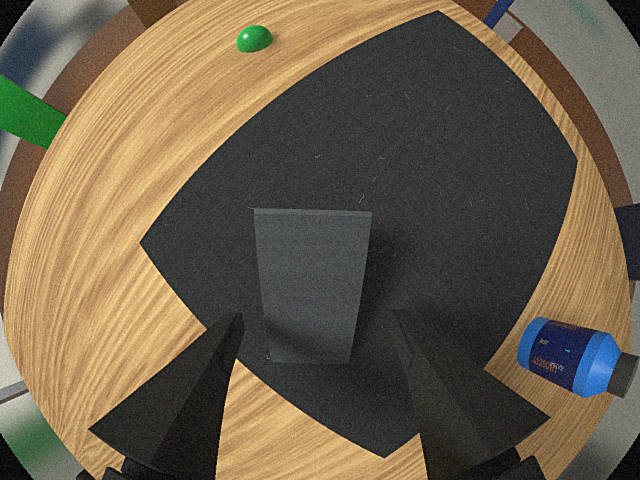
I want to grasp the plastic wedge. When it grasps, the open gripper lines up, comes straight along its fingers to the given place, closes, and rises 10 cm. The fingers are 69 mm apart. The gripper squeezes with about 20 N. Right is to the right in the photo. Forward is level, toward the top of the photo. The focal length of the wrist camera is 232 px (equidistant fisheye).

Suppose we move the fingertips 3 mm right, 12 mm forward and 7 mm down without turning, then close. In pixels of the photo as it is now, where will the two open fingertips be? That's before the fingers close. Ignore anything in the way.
[252, 294] and [390, 291]

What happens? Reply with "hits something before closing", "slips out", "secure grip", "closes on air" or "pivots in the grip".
secure grip

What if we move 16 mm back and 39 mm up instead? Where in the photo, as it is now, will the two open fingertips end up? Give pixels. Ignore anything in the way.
[216, 391] and [417, 386]

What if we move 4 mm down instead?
[246, 318] and [386, 315]

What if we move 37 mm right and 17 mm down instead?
[321, 313] and [438, 304]

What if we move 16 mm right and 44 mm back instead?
[281, 399] and [410, 390]
